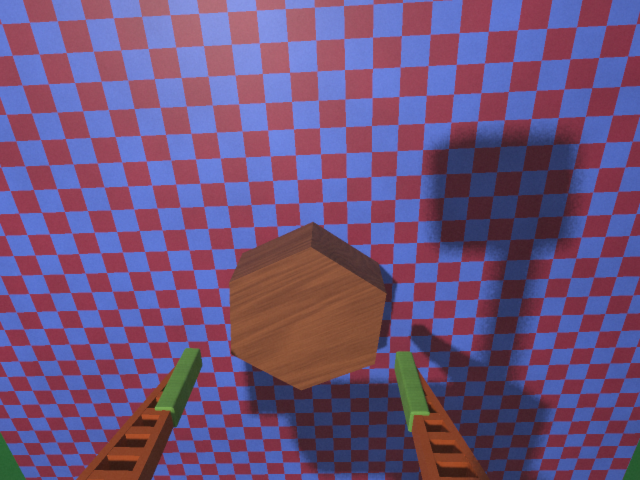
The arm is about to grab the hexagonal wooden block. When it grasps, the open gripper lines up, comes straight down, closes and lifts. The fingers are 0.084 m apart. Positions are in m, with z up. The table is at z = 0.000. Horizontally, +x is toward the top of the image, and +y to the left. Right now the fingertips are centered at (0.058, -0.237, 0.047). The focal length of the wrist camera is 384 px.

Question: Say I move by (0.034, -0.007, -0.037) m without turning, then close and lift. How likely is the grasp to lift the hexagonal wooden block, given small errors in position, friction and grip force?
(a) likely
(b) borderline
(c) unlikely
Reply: b

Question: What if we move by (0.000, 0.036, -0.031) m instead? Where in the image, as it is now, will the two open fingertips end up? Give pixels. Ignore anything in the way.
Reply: (150, 314) and (314, 316)

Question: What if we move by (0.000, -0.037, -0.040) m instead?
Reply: (294, 306) and (453, 308)

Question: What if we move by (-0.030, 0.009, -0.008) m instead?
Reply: (196, 394) and (369, 398)
